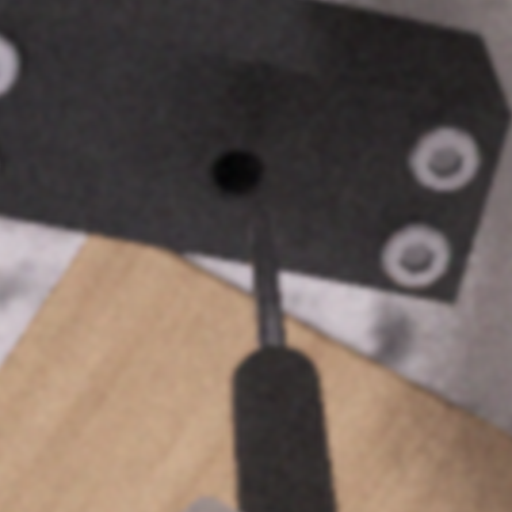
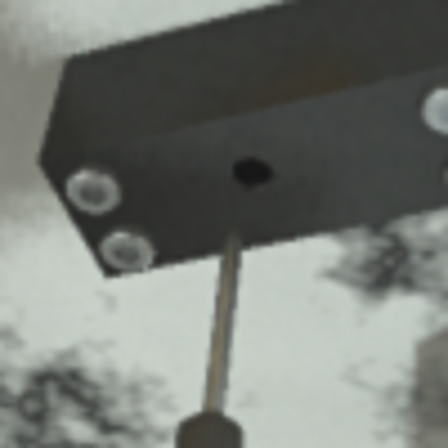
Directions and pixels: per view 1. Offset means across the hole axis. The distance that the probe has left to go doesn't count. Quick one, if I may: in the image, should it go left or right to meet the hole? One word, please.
left
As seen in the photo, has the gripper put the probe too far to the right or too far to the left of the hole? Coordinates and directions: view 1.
It has put it too far to the right.
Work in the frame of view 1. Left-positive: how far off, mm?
-2 mm
